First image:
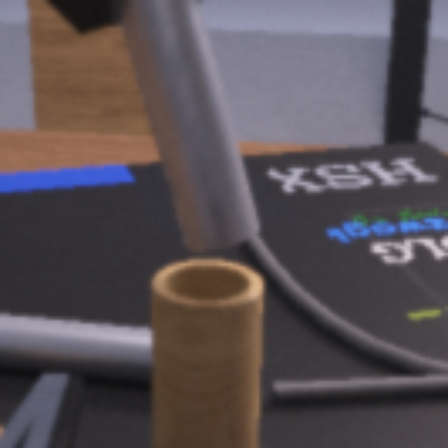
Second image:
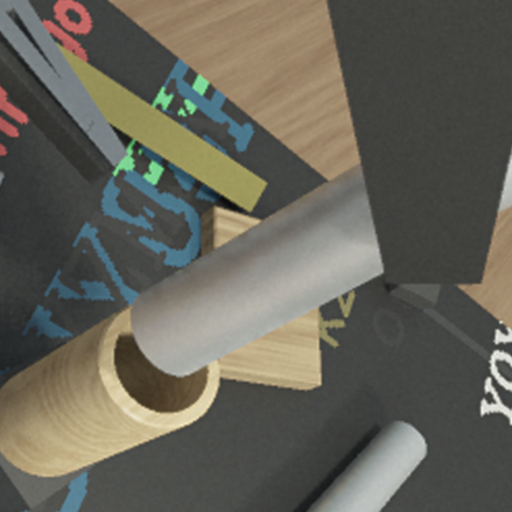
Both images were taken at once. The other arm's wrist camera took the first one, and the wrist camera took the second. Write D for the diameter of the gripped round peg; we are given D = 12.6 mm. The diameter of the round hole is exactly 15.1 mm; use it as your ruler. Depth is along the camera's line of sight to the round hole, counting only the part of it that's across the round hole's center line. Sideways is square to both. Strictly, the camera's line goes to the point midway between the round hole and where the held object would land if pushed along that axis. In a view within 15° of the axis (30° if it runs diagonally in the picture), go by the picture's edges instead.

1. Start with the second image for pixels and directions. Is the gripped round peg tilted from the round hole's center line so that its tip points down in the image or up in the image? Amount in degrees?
Down, 1°
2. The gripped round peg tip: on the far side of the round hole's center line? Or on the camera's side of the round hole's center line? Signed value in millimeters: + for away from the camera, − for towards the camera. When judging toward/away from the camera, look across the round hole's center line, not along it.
-4
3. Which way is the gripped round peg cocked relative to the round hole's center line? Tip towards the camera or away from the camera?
Towards
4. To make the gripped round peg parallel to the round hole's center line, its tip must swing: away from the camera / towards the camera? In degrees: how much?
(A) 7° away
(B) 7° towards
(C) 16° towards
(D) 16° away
D
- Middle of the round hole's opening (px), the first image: (207, 282)
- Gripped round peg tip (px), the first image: (222, 236)
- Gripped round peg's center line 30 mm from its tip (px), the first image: (173, 60)
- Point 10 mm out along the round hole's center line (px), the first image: (207, 228)
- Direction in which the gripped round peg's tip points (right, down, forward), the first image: [0.26, 0.91, 0.32]
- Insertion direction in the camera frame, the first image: [-0.01, 0.91, 0.40]
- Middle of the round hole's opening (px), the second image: (163, 362)
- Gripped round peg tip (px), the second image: (168, 332)
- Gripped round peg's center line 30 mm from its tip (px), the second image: (340, 235)
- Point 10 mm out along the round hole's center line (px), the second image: (199, 344)
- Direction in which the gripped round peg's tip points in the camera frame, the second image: [-0.82, 0.39, 0.42]
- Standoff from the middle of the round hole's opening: 10 mm
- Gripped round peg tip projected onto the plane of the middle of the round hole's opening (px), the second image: (131, 352)
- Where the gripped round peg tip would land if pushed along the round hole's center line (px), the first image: (221, 293)
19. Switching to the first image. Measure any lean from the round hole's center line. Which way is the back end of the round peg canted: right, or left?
It's canted left.
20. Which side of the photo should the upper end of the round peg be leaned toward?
The right.
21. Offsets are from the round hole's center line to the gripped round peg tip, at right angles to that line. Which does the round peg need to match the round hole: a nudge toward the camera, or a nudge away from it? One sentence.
It needs a nudge away from the camera.
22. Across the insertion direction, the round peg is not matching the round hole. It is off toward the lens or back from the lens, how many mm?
Toward the lens, 4 mm.
